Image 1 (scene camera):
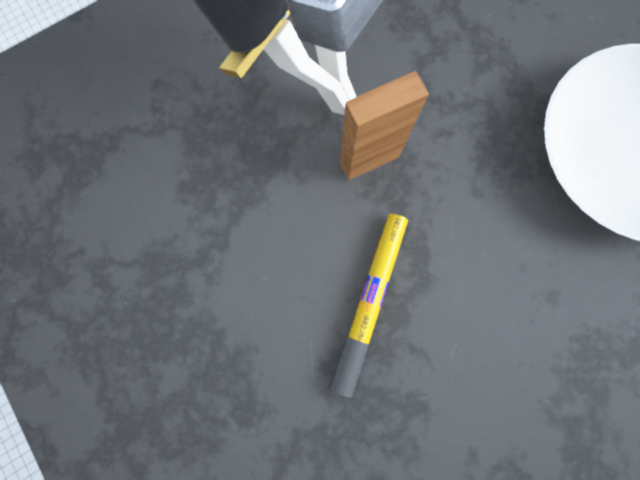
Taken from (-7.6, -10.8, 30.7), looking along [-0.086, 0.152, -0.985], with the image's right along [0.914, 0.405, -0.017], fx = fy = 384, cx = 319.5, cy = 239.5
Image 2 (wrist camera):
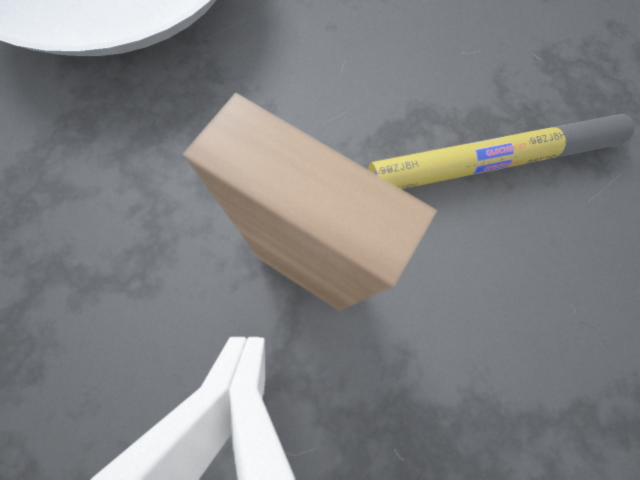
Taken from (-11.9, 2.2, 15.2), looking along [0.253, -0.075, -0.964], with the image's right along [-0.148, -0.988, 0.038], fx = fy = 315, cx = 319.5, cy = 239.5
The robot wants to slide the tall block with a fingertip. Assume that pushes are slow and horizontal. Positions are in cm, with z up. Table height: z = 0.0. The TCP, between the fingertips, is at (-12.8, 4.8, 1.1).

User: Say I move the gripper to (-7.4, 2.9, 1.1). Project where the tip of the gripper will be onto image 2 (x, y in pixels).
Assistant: (279, 229)

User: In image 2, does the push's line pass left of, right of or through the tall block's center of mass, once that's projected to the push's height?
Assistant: Left of it

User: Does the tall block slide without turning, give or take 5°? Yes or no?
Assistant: No

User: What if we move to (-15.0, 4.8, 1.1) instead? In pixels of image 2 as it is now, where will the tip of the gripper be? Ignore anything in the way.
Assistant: (254, 414)

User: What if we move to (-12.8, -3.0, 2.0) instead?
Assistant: (435, 330)
